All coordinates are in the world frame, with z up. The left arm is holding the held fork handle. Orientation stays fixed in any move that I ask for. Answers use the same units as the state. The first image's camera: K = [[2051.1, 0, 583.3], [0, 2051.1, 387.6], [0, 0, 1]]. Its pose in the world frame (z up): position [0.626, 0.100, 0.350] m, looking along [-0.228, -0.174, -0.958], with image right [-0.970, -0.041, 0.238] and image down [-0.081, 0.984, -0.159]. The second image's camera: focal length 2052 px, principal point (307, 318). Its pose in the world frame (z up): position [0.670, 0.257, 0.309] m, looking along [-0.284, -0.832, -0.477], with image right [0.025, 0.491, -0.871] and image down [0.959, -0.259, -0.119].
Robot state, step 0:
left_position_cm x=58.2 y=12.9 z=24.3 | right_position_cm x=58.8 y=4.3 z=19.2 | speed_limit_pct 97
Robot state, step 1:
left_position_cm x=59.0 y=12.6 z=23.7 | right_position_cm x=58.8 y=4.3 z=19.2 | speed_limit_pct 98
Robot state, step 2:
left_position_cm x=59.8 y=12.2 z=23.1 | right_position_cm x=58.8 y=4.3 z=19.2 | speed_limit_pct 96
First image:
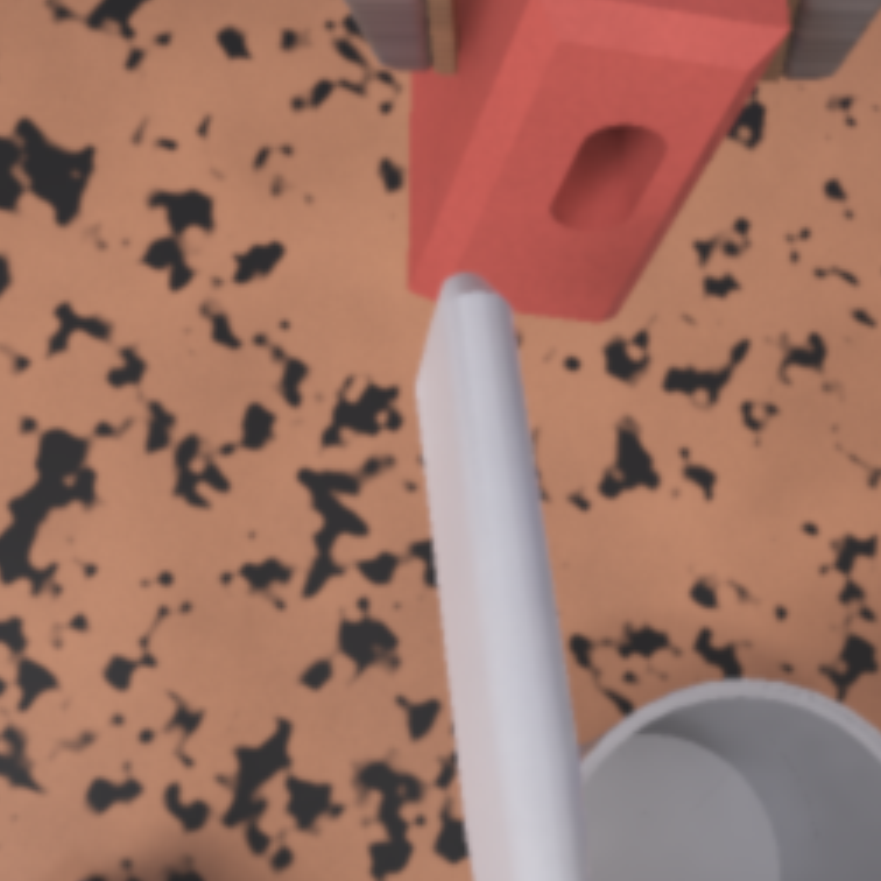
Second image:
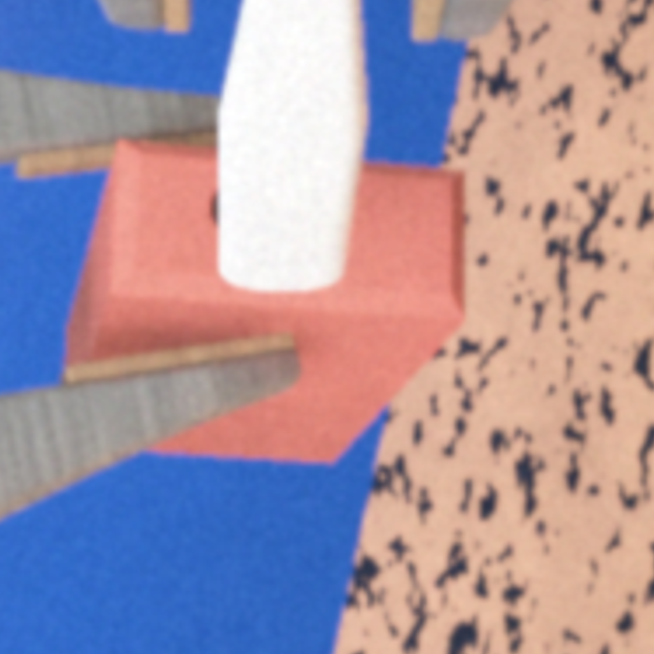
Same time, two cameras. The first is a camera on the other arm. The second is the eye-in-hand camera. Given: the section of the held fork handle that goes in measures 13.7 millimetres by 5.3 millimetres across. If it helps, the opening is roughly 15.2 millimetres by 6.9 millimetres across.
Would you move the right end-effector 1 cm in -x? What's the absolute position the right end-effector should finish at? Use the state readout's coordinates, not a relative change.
x=57.8 y=4.3 z=19.2
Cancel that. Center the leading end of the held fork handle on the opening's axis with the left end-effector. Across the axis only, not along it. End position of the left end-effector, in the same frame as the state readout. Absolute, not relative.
x=58.6 y=12.3 z=22.9
